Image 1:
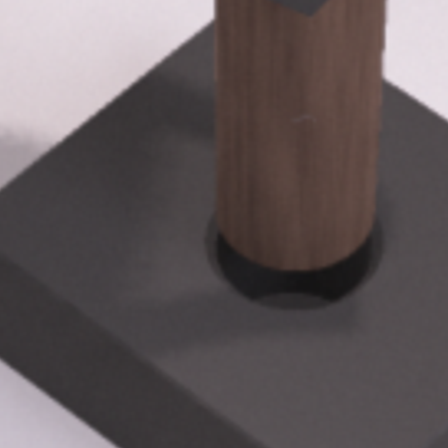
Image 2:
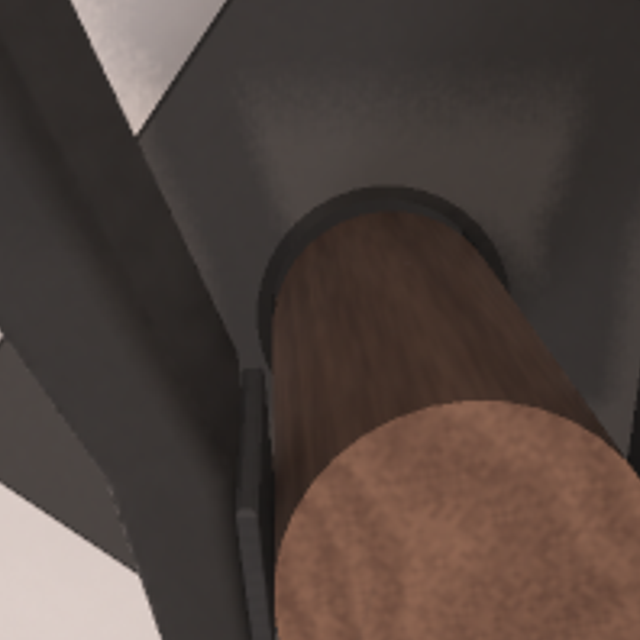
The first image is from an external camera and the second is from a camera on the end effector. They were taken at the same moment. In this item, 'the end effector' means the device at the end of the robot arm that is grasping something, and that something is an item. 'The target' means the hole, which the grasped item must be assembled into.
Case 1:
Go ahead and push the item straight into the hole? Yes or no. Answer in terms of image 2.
Yes. It's lined up and straight, so slide it straight in.

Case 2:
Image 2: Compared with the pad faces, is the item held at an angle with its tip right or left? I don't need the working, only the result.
left
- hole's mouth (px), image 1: [294, 241]
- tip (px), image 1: [295, 209]
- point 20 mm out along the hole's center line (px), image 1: [296, 166]
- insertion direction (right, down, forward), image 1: [0.01, 0.49, 0.87]
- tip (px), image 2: [388, 328]
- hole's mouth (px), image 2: [383, 315]
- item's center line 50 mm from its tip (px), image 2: [420, 430]
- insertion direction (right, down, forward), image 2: [0.01, -0.35, 0.94]
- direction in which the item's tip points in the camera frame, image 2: [0.02, -0.35, 0.94]
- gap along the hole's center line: 8.7 mm
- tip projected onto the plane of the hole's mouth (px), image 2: [383, 314]
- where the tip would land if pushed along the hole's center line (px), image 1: [294, 241]

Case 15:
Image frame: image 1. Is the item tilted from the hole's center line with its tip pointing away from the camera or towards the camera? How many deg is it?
0°
